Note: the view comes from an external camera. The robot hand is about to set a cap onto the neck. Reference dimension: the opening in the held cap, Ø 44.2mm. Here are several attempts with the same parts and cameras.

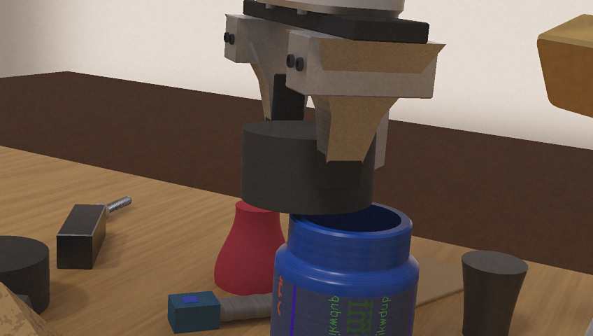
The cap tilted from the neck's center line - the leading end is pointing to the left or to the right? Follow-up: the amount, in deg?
1° right

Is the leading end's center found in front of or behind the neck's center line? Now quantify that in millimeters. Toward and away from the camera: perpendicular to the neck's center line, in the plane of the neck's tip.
11 mm behind

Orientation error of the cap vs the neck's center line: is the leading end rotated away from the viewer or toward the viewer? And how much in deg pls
3° toward

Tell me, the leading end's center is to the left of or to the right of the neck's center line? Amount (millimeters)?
16 mm left
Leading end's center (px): (306, 198)
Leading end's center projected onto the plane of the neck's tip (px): (305, 202)

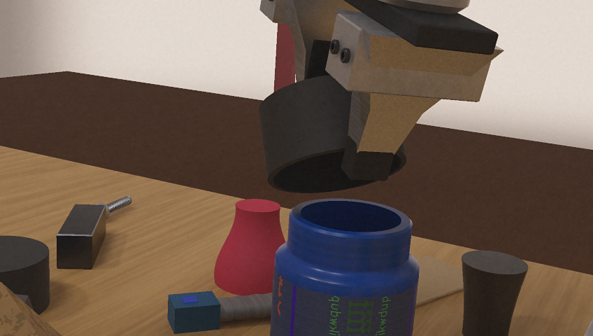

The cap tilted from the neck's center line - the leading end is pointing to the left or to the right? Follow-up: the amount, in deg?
14° right

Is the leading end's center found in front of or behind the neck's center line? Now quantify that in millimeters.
3 mm in front

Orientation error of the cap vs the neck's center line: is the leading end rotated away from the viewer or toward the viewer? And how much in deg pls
31° toward

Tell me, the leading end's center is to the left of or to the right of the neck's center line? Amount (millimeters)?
6 mm left
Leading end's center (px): (337, 172)
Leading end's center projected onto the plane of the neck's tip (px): (333, 216)

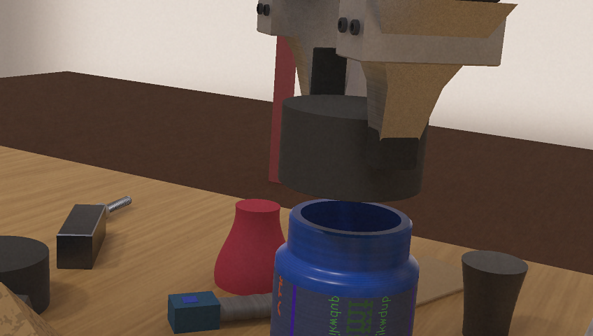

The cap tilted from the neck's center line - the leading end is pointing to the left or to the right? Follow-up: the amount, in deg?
0°

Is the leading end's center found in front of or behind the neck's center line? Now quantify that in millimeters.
9 mm in front

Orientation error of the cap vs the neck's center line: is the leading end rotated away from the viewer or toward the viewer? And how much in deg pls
0°

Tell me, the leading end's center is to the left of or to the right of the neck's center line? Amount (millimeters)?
1 mm left
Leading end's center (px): (349, 181)
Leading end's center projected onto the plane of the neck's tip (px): (345, 222)

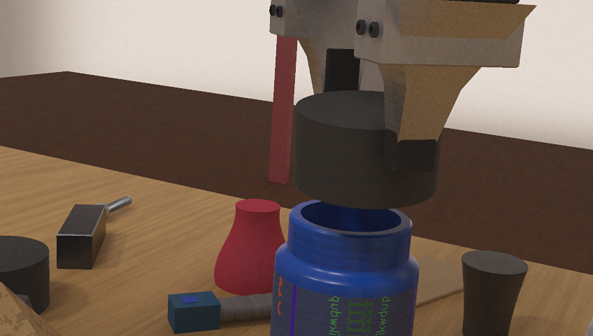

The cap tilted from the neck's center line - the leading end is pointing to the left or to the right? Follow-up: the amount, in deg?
2° right

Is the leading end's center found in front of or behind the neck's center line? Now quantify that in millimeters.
7 mm in front

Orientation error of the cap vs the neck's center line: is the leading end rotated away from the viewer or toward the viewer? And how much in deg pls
6° away

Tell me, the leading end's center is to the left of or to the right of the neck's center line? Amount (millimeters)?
4 mm right
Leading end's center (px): (364, 181)
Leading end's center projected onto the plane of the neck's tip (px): (361, 222)

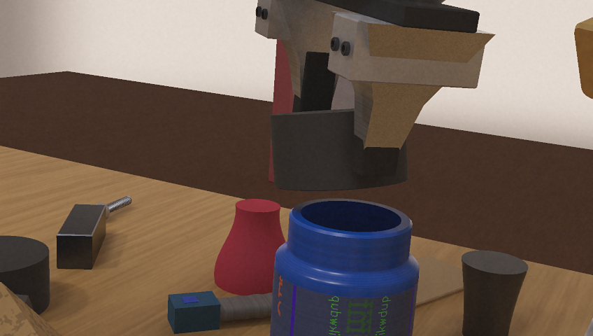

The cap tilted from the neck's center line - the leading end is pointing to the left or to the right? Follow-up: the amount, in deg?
8° right

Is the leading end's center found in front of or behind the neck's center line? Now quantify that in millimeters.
9 mm behind

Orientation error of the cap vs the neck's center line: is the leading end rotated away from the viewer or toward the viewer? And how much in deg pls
8° toward

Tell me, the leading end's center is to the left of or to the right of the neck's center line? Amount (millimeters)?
4 mm left
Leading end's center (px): (341, 182)
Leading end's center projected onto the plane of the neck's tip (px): (339, 207)

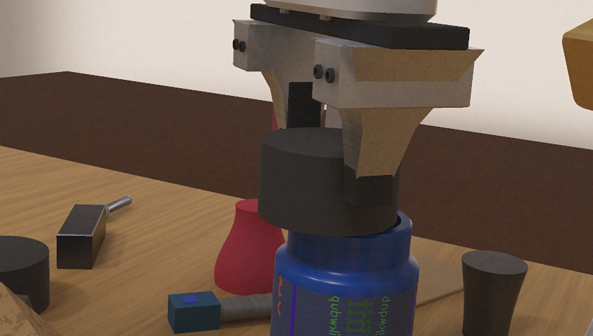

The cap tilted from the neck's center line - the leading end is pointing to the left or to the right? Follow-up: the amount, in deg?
1° right

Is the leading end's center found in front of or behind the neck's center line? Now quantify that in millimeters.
4 mm in front

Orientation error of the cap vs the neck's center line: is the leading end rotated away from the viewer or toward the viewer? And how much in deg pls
0°

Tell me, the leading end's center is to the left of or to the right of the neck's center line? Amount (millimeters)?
8 mm left
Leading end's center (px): (327, 213)
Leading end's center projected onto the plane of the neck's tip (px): (326, 216)
